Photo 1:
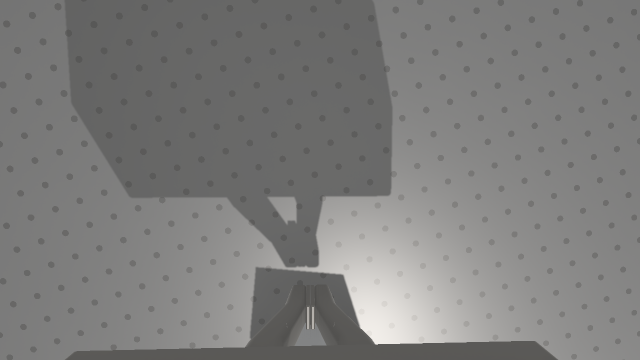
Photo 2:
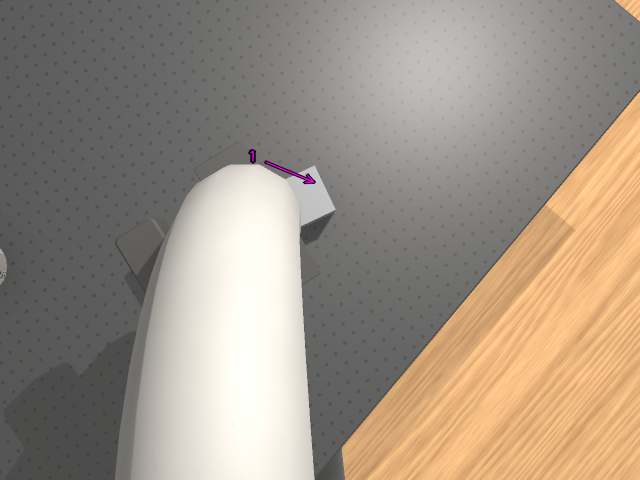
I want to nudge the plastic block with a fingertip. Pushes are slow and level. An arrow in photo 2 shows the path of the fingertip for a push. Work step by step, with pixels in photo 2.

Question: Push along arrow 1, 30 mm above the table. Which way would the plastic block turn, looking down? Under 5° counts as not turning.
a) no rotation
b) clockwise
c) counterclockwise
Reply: Center of mass: (307, 198)
Path: (265, 162) to (313, 181)
Looking along the push, its line passes 15 mm left of the center of mass.
Pushing on the left turns it clockwise.
Answer: b
